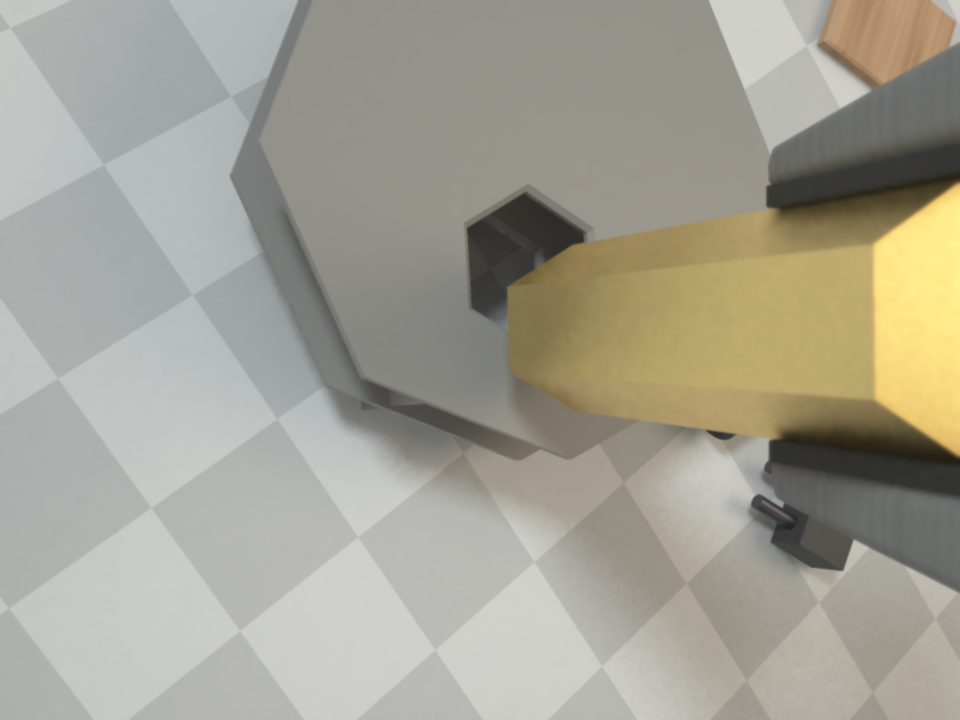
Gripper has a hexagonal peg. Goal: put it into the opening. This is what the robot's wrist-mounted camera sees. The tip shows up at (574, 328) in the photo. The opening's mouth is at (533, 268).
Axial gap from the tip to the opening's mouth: 12 mm
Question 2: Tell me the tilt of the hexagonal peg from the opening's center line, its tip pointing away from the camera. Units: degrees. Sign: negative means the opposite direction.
+6
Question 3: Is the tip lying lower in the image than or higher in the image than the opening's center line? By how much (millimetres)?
10 mm lower
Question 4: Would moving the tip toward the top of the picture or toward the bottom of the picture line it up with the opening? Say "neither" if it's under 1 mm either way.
Up
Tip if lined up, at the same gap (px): (572, 254)
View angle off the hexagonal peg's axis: 27 degrees
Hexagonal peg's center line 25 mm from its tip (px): (666, 326)
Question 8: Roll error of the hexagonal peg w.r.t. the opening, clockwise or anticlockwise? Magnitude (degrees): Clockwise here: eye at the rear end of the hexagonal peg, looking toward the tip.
0 degrees
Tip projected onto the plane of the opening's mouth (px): (535, 337)
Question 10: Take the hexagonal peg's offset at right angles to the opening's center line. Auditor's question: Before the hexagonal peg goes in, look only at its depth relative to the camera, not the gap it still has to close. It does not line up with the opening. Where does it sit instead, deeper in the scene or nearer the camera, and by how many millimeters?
Nearer the camera, 3 mm
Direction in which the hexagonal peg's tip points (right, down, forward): [-0.36, -0.02, 0.93]
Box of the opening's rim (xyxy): [469, 194, 594, 342]
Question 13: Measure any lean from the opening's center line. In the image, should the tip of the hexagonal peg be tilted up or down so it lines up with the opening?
down
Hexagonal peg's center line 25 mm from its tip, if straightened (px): (679, 302)
